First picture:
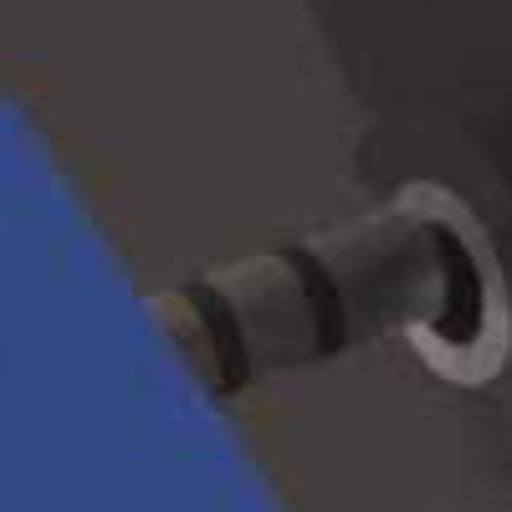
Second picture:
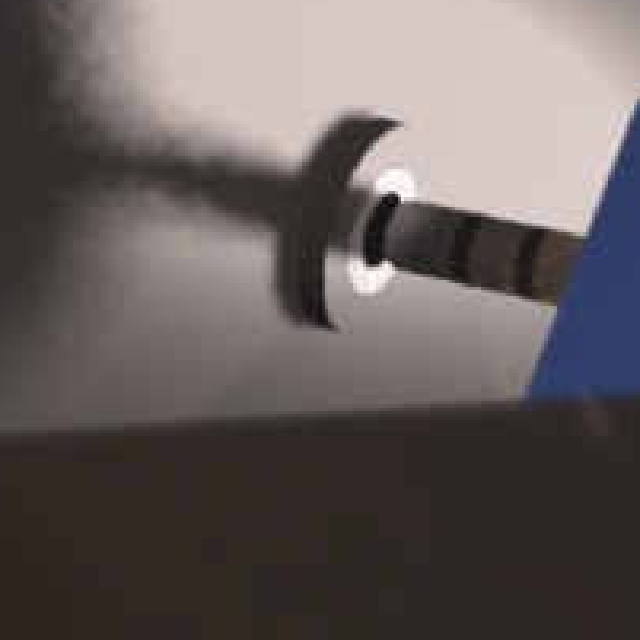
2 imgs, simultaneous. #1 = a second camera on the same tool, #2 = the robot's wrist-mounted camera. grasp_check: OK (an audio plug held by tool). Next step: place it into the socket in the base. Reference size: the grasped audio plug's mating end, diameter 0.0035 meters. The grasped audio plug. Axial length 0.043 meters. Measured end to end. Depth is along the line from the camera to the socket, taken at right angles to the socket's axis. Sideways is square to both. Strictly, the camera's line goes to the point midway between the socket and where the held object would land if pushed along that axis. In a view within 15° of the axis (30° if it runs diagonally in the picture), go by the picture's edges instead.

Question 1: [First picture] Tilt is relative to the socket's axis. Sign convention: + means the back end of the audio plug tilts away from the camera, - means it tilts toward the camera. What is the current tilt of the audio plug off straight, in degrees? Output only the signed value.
+4
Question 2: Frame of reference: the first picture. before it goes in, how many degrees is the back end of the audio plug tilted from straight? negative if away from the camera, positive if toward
-4°
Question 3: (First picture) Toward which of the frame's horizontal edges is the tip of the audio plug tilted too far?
Toward the top edge
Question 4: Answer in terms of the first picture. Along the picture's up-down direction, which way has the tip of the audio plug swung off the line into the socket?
Upward
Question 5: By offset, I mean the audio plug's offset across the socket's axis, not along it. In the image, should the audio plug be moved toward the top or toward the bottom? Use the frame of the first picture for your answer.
Bottom
